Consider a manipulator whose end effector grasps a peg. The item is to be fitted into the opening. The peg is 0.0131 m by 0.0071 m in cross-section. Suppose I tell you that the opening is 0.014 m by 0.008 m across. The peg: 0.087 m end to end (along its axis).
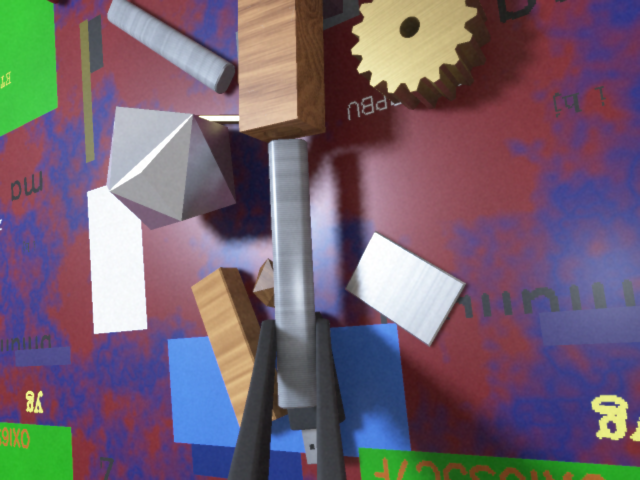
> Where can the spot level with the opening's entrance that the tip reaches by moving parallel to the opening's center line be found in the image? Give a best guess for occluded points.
(287, 134)
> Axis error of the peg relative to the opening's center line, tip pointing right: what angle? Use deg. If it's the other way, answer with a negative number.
-1
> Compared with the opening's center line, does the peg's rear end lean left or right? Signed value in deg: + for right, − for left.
1
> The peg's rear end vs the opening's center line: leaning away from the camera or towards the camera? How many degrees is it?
1° towards
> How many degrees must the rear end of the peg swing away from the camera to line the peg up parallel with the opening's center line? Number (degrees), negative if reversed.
1
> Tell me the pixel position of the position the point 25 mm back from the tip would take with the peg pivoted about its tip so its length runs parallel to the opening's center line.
(289, 215)
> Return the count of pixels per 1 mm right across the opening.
3.0
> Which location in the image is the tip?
(287, 142)
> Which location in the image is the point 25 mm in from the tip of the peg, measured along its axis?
(290, 215)
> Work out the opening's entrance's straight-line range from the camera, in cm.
16.6 cm
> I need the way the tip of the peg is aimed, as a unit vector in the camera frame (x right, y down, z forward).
[-0.05, -1.00, 0.08]
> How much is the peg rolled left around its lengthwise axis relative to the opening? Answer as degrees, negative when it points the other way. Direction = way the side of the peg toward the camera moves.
-31
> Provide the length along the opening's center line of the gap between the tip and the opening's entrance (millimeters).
3
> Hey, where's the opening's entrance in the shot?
(282, 132)
